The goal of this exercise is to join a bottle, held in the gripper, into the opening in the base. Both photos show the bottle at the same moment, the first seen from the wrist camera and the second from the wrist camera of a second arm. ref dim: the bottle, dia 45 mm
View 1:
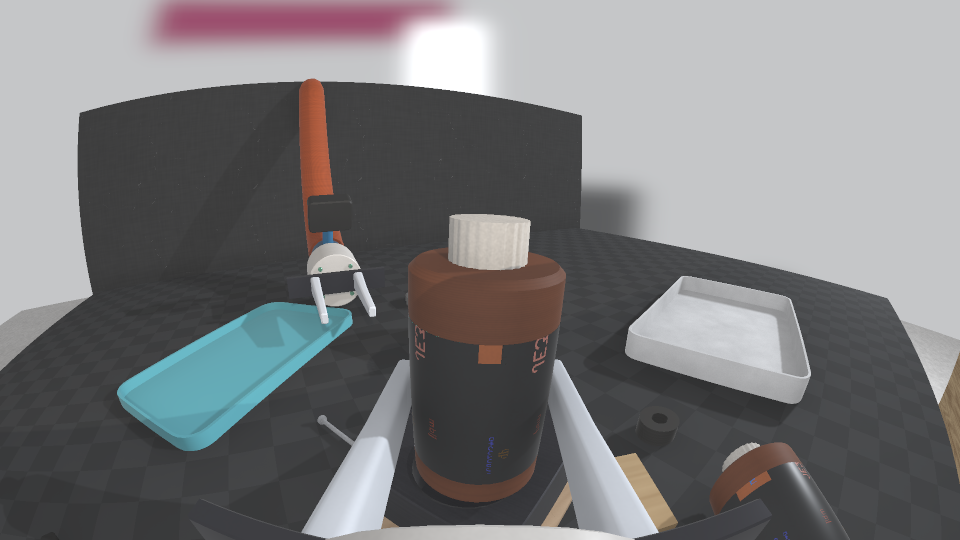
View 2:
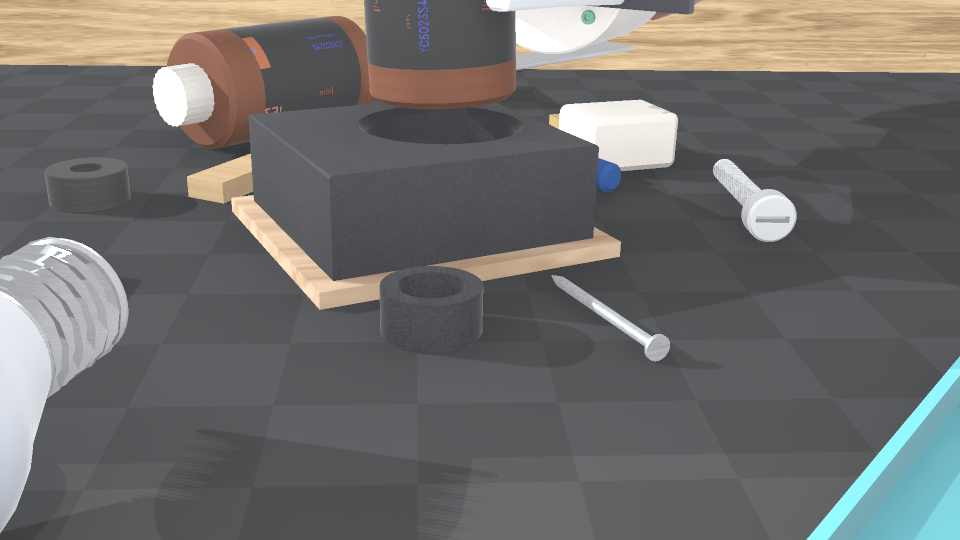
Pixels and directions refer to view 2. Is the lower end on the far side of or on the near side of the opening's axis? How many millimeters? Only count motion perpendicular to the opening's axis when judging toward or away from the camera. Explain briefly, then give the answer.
View 2: lower end at (443, 96), opening at (440, 123)
View 1: lower end at (475, 460), opening at (468, 460)
Let g be the gap along the axis, d the offset away from view 2's camera, and s the offset to the right in view 2
s ≈ 0.8 mm
In view 2 it looks 8.4 mm out along the axis: 0.97 g + 0.23 d = 8.4
In view 1 it looks 0.2 mm out along the axis: 0.69 g - 0.63 d - 0.35 s = 0.2
Solving: g = 7.0 mm, d = 6.9 mm
Final answer: Far side, 6.9 mm

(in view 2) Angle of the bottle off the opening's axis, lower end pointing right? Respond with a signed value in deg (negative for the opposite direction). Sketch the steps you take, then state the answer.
Lower end at (443, 96)
20 mm back along its center line: (440, 29)
If it were straight, that would be at (443, 30)
The difference has a component of 2.9 px left
At about 3.32 px/mm, that's 2.9 / 3.32 = 0.9 mm
Its top leans asin(0.9 / 20) = 3° that way, so its lower end points right
Final answer: 3

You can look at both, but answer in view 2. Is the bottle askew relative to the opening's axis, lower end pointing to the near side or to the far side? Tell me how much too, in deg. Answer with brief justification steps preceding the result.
If it were straight, the bottle would be seen about 78° from end-on
It's seen about 80° from end-on
Its top leans 80 - 78 = 2° to the far side, so its lower end points to the near side
Final answer: Near side, 2°
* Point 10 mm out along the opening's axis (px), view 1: (467, 443)
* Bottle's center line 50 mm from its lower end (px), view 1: (482, 346)
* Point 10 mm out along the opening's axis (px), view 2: (440, 90)
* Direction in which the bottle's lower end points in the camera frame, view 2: [0.02, 0.94, 0.35]
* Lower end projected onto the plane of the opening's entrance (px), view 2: (443, 118)
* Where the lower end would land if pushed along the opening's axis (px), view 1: (475, 472)
